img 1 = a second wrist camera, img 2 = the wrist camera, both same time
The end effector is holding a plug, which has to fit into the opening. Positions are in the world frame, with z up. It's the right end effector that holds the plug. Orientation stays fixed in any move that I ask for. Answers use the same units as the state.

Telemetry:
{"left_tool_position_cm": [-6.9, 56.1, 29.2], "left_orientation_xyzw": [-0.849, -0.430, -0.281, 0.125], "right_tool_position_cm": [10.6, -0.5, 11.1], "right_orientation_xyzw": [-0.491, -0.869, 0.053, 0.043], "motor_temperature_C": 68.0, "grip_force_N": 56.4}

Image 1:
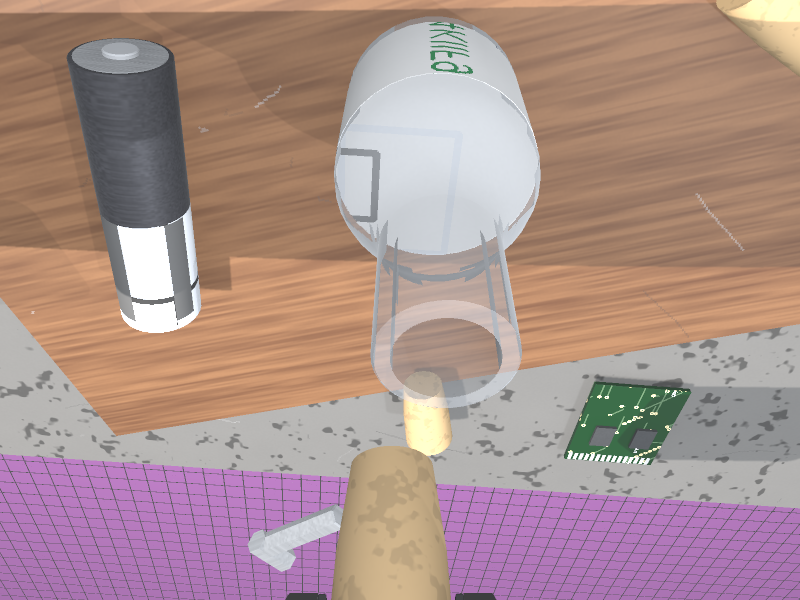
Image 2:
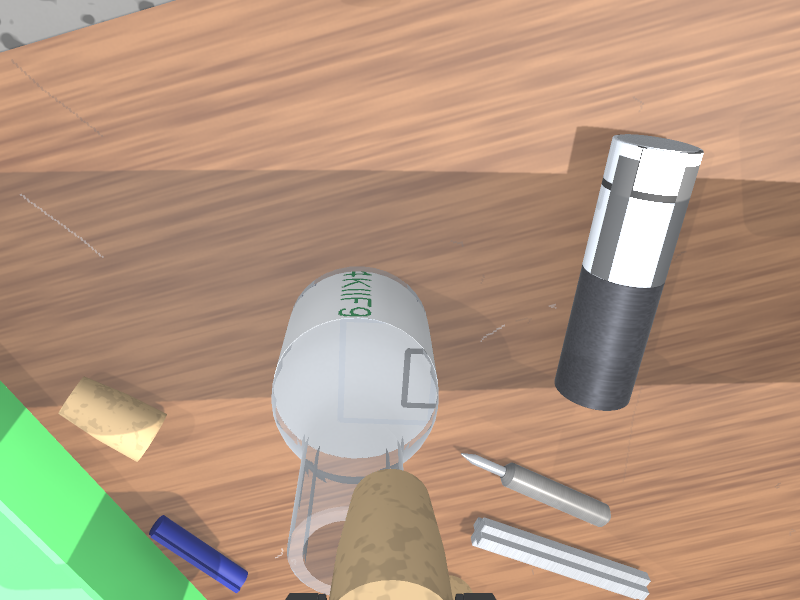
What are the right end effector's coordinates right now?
[10.6, -0.5, 11.1]
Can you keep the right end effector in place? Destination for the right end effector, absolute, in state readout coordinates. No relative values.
[10.6, -0.5, 11.1]
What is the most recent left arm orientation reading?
[-0.849, -0.430, -0.281, 0.125]
